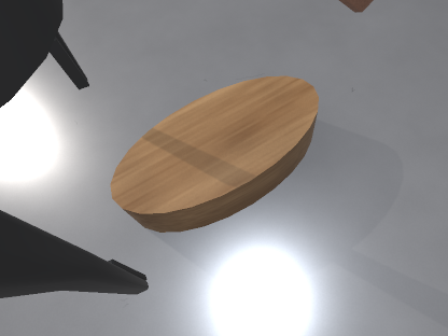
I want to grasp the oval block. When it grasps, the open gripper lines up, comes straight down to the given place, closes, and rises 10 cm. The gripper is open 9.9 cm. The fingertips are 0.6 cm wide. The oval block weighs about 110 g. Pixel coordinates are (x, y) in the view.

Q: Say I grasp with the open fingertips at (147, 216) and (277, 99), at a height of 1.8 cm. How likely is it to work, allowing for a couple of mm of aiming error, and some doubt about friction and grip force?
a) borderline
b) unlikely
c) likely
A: b
